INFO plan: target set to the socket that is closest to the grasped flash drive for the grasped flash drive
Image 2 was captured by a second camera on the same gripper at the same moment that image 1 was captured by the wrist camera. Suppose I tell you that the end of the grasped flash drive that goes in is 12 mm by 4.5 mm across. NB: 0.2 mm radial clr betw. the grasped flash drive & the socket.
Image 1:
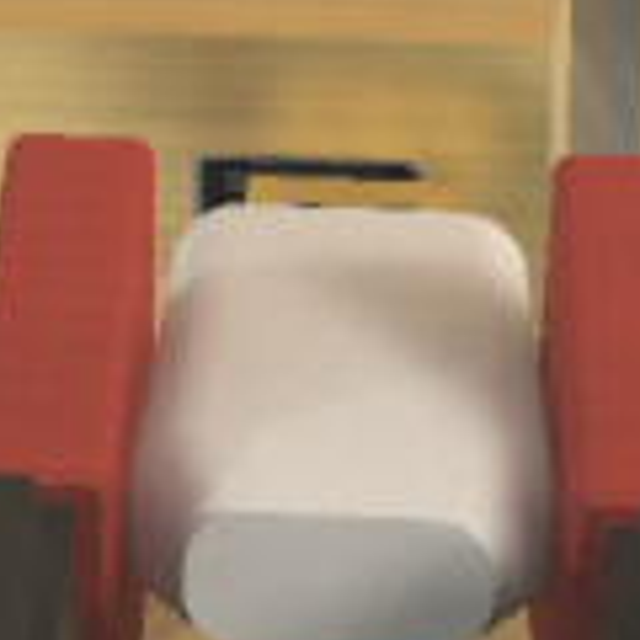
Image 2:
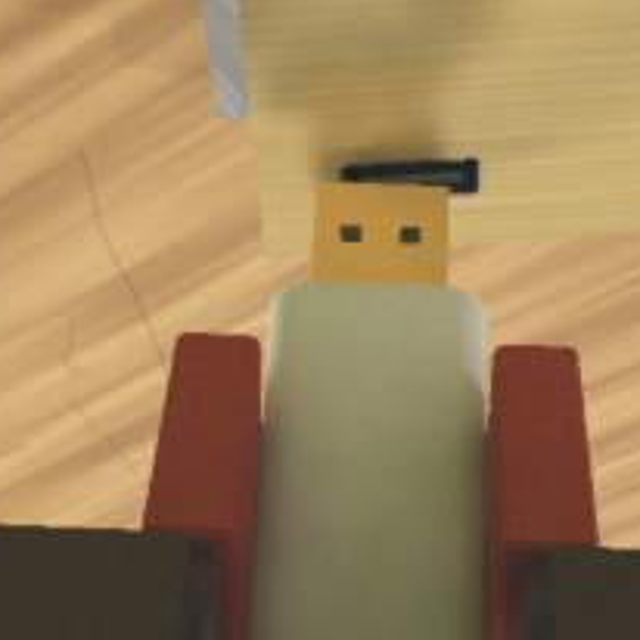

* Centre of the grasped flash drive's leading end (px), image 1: (351, 216)
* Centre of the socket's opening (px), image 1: (306, 202)
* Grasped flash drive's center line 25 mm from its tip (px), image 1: (346, 369)
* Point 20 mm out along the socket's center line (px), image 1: (258, 348)
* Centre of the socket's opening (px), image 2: (411, 179)
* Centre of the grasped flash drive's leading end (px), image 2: (382, 196)
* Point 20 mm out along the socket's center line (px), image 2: (430, 358)
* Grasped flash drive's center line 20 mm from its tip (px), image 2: (375, 388)
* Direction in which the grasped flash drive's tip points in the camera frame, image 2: [0.04, -0.82, 0.57]
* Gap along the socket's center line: 2 mm
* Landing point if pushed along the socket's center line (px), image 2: (380, 181)
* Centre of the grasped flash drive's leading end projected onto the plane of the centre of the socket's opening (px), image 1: (354, 205)

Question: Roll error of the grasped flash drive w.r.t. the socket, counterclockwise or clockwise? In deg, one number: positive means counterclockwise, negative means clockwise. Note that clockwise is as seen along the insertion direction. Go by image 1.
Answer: -2

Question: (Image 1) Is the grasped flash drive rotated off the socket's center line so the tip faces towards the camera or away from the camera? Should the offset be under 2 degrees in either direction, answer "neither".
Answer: Away

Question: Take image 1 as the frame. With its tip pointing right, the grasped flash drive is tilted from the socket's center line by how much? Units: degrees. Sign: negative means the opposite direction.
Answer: -4

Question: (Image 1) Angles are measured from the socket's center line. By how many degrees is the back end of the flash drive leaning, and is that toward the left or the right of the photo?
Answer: 4°, toward the right.
